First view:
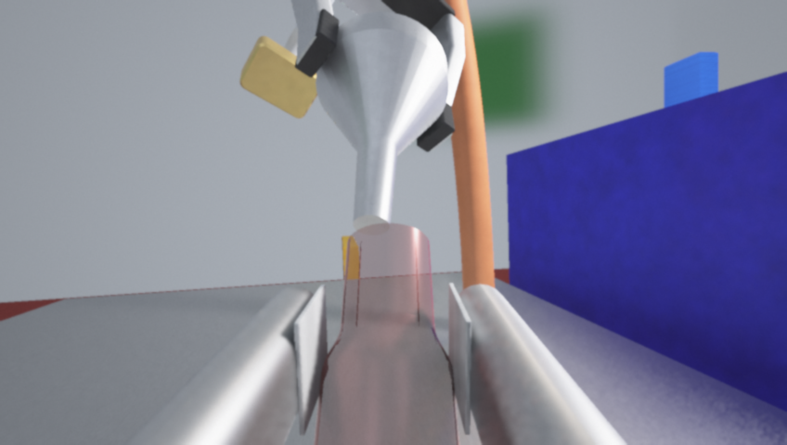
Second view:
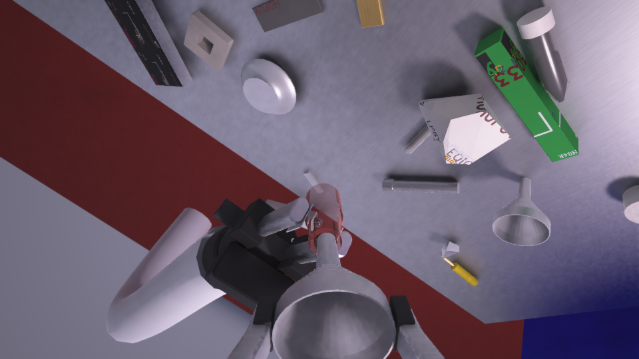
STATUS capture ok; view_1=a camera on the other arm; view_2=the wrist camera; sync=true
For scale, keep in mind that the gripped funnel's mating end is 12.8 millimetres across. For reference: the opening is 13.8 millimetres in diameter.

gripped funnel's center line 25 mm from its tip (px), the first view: [376, 158]
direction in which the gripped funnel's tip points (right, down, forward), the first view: [-0.04, 0.83, -0.55]
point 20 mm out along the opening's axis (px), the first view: [388, 184]
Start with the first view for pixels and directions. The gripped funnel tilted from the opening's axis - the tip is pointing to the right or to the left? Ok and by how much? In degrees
2° left
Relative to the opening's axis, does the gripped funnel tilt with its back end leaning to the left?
no
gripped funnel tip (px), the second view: [326, 240]
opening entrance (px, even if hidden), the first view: [388, 246]
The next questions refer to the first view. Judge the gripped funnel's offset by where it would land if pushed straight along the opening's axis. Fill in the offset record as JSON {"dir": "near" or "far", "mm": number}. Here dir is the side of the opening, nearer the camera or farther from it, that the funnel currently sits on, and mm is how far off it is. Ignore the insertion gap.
{"dir": "far", "mm": 6.6}
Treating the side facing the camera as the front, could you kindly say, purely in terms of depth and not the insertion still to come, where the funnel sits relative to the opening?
Behind it
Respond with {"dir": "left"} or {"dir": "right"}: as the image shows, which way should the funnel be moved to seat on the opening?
{"dir": "right"}
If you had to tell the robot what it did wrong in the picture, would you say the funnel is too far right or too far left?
I'd say it's too far left.
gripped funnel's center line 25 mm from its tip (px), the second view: [328, 268]
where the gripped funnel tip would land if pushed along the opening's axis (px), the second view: [325, 230]
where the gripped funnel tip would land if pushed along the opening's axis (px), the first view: [370, 258]
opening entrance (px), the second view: [325, 242]
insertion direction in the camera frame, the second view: [-0.01, -0.37, 0.93]
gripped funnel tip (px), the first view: [371, 225]
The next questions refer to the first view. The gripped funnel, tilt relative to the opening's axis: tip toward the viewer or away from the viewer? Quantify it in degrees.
1° away
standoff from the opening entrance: 10.5 mm
